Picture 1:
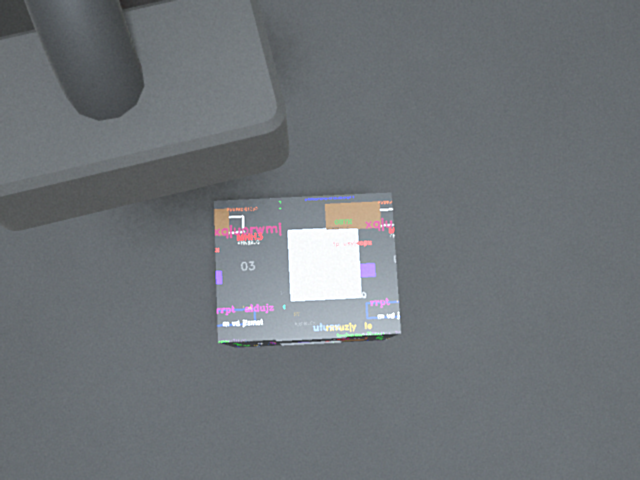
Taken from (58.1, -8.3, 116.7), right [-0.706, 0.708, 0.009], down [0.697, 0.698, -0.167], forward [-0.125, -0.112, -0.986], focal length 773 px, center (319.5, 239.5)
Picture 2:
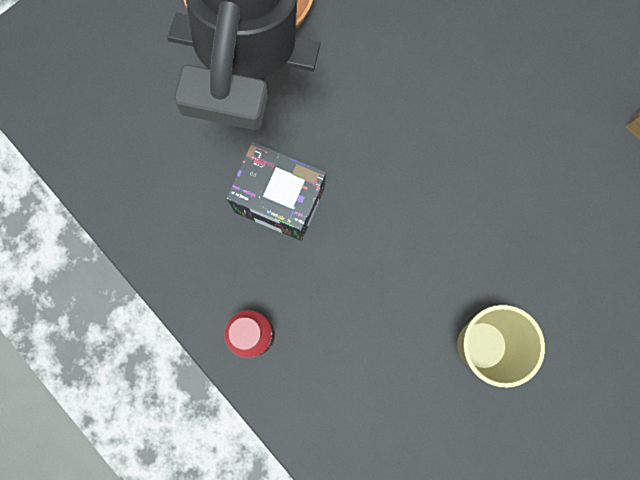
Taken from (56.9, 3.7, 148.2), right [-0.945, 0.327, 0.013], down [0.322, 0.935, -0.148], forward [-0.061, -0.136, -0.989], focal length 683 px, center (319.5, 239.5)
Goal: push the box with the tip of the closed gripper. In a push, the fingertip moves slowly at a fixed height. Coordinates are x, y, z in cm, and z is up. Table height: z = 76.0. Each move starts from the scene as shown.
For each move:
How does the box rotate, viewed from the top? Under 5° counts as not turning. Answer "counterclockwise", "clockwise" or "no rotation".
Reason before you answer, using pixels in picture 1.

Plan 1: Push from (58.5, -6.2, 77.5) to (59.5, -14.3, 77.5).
Center of mass: (306, 276)
Path: (336, 406) to (209, 305)
Looking along the push, its line passes 4.0 cm left of the center of mass.
Pushing on the left turns it clockwise.
Answer: clockwise

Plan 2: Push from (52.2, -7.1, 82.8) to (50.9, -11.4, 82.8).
Center of mass: (306, 276)
Path: (425, 293) to (377, 206)
Looking along the push, its line passes 4.1 cm right of the center of mass.
Pushing on the right turns it counterclockwise.
Answer: counterclockwise

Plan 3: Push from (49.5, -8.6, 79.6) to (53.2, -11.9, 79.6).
Center of mass: (306, 276)
Path: (432, 238) to (332, 243)
Looking along the push, its line passes 1.6 cm right of the center of mass.
Pushing on the right turns it counterclockwise.
Answer: counterclockwise

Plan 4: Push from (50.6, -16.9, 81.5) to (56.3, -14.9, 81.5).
Center of mass: (306, 276)
Path: (296, 127) to (239, 238)
Looking along the push, its line passes 3.5 cm right of the center of mass.
Pushing on the right turns it counterclockwise.
Answer: counterclockwise

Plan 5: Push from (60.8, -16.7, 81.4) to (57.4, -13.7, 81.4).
Center of mass: (306, 276)
Path: (142, 280) to (240, 275)
The line of the push goes through the center of mass.
That leaves almost no lever to turn it.
Answer: no rotation
